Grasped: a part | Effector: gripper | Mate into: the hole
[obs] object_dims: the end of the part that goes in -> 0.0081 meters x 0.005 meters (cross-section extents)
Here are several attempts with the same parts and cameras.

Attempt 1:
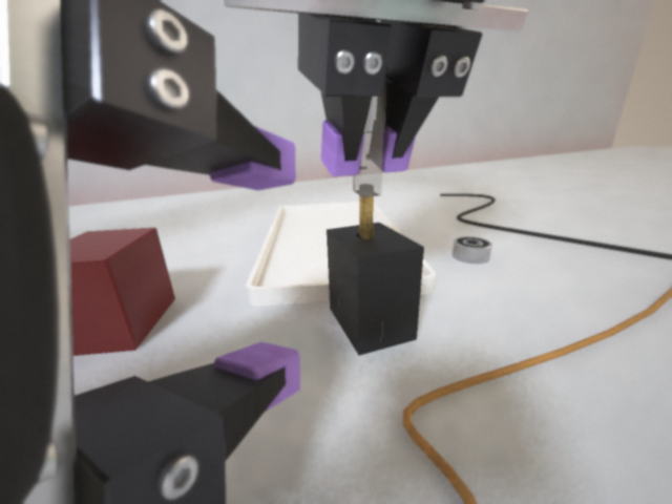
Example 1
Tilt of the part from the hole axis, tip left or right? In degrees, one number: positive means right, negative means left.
0
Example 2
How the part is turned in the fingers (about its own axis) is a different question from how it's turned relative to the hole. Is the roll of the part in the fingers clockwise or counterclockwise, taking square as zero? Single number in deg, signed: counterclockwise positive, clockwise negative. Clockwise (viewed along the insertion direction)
-8
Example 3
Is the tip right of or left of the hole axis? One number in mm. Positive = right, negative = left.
0.5
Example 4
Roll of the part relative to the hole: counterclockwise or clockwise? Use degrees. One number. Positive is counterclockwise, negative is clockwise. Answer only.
-8
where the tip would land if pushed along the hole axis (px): (365, 236)
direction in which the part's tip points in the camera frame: [0.03, 0.92, 0.38]

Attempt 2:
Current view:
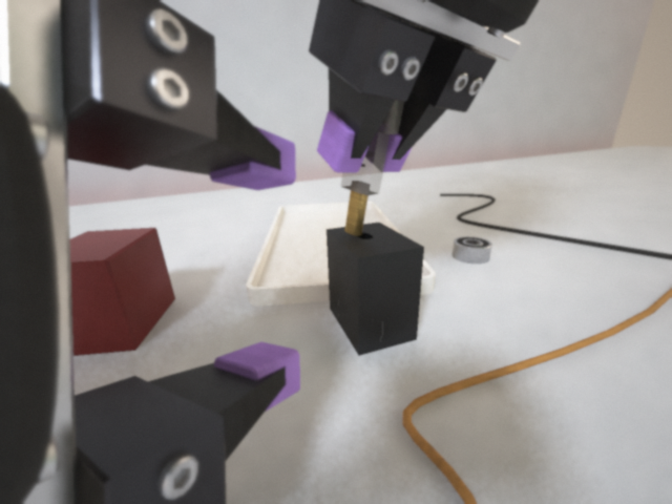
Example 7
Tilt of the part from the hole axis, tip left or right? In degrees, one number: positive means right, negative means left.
-9
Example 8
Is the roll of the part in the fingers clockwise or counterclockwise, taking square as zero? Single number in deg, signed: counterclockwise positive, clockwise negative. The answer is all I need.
14
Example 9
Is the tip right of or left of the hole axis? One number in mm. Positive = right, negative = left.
-5.0
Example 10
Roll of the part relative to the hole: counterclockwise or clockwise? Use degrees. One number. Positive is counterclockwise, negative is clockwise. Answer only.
29
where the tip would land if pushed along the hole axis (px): (353, 236)
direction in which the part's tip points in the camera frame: [-0.12, 0.90, 0.43]

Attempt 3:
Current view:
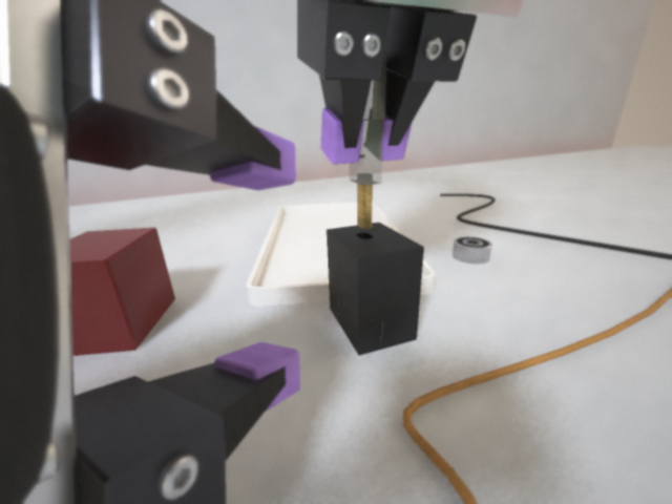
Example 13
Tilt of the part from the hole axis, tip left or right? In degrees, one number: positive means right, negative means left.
0
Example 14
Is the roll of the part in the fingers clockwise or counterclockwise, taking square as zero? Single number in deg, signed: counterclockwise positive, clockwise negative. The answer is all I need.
0
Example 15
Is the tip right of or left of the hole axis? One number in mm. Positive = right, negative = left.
0.0
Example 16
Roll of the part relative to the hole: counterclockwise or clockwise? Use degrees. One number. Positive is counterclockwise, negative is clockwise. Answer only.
0
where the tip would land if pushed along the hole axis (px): (364, 235)
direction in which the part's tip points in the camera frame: [0.03, 0.93, 0.37]

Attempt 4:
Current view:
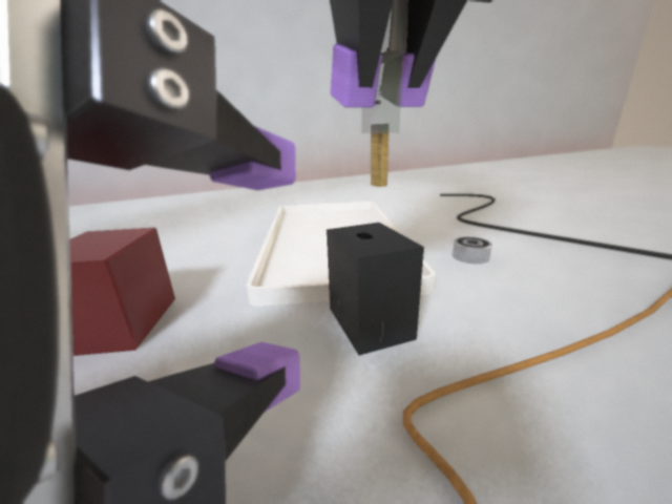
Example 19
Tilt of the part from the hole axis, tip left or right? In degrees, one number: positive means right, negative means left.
0
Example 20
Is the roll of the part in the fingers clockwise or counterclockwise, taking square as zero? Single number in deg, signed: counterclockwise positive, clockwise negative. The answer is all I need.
0
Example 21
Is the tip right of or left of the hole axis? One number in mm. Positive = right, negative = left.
5.5
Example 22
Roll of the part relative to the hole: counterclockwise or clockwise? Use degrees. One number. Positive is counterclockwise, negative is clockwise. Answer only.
0
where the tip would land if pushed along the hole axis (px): (377, 241)
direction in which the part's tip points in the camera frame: [0.03, 0.93, 0.37]

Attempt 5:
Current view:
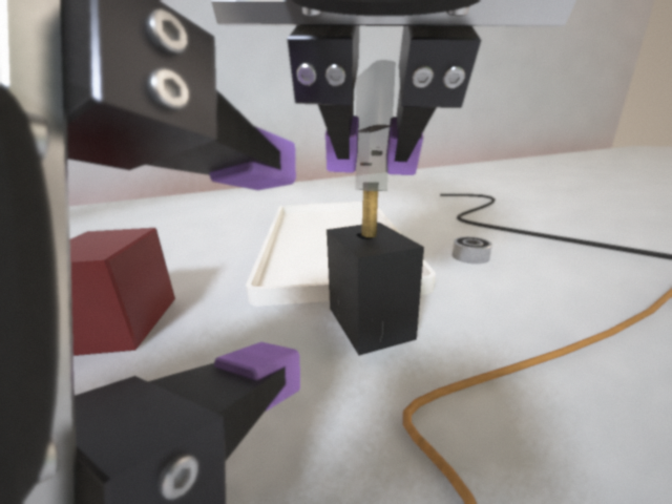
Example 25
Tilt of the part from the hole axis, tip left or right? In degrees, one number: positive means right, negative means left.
-2
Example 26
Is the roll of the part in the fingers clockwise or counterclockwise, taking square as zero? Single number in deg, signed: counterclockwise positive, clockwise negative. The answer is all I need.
22
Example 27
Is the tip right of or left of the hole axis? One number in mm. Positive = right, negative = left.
1.8
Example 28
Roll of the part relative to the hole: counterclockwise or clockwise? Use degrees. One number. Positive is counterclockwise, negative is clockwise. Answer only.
-3
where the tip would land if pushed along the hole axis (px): (368, 239)
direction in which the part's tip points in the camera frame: [-0.01, 0.97, 0.25]

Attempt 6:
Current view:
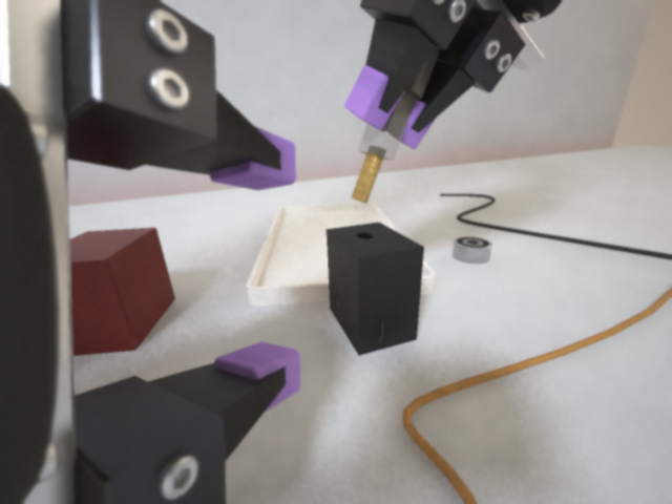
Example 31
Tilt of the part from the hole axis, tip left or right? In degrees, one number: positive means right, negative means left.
-20
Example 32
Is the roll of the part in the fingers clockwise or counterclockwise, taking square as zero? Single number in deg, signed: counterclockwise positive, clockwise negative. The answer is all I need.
0
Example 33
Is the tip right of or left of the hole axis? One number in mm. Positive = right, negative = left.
-2.5
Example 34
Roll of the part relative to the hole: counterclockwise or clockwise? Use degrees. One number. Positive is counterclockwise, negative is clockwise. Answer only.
11
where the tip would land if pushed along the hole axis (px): (358, 237)
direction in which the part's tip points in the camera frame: [-0.33, 0.92, 0.19]

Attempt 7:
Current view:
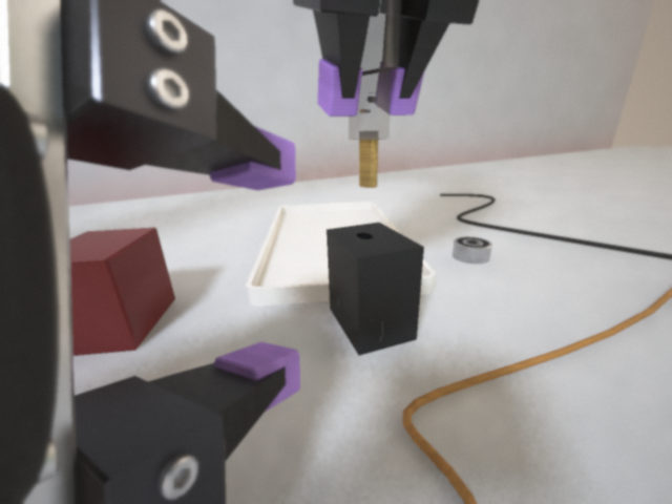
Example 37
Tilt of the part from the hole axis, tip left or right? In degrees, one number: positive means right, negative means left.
0
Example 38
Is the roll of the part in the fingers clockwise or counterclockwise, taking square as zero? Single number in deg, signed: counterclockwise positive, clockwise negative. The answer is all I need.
28
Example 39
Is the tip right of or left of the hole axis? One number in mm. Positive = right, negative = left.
1.4
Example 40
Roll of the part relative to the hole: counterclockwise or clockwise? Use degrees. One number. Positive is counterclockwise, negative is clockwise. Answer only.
28
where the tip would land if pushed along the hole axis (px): (367, 233)
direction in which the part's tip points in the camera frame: [0.03, 0.92, 0.38]

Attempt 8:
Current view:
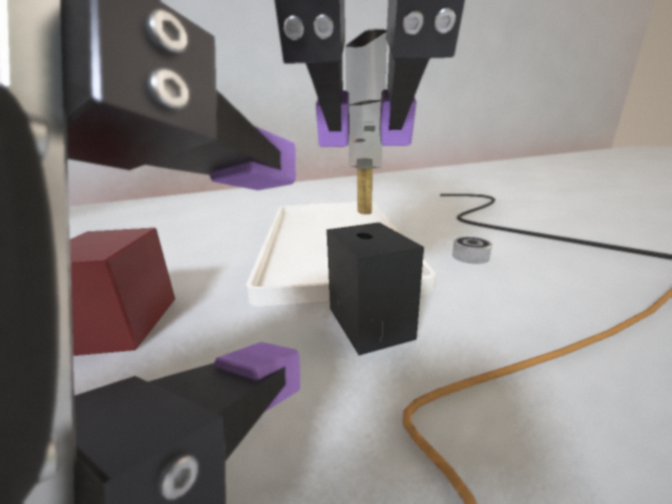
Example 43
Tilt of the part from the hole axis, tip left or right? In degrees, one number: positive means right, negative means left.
0
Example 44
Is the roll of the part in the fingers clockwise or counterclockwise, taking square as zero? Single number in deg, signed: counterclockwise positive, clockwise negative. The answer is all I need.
23
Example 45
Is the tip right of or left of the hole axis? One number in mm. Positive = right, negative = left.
0.0
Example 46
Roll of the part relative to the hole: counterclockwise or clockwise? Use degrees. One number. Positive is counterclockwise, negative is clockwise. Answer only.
0
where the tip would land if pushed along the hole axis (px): (364, 235)
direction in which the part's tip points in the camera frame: [0.03, 0.93, 0.37]
